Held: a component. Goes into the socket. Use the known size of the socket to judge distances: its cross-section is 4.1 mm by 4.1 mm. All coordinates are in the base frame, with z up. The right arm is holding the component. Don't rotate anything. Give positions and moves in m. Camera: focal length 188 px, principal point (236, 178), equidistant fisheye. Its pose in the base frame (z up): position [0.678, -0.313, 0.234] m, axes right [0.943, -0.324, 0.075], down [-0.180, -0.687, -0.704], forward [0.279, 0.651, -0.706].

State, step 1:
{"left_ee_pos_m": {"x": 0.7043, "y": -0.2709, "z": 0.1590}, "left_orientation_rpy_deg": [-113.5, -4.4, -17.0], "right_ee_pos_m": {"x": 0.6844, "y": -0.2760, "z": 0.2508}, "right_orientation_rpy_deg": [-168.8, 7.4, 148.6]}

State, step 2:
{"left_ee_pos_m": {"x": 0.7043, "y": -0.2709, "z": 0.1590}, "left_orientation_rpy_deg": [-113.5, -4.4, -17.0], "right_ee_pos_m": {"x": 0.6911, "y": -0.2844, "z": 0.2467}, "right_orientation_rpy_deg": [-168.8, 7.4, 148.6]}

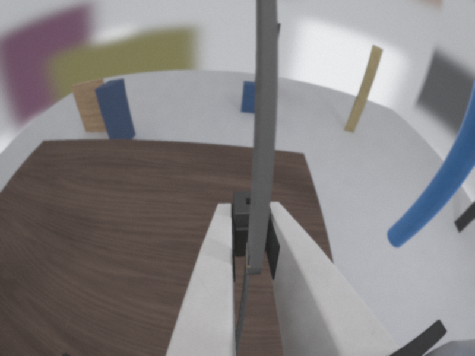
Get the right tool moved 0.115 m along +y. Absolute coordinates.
{"x": 0.6911, "y": -0.1694, "z": 0.2467}
